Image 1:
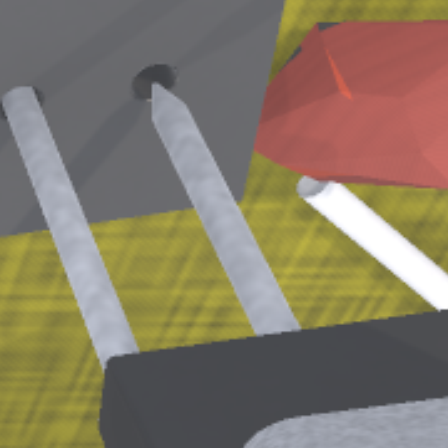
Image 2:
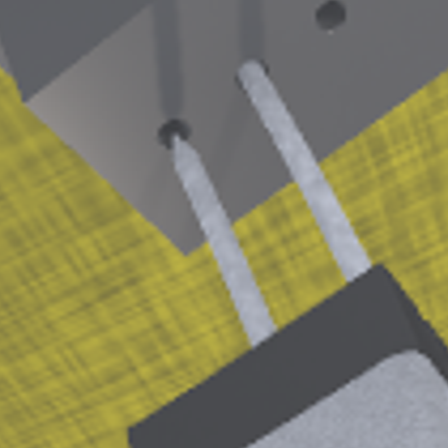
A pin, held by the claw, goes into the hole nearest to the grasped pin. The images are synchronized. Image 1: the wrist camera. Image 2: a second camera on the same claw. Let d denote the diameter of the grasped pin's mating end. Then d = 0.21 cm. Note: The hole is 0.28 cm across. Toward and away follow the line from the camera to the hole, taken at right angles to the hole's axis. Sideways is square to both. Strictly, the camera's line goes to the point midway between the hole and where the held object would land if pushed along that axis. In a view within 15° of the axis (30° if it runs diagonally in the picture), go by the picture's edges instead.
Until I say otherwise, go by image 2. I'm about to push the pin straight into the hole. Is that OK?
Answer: Yes. It's lined up and straight, so guide it straight in.
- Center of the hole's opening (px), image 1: [154, 82]
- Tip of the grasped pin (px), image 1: [154, 84]
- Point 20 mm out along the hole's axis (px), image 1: [260, 295]
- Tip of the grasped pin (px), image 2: [174, 135]
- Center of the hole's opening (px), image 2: [174, 134]
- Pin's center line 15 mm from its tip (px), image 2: [230, 259]
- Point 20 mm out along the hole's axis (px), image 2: [250, 306]
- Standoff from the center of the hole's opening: 0 mm
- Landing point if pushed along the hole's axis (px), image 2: [174, 134]
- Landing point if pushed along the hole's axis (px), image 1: [154, 82]
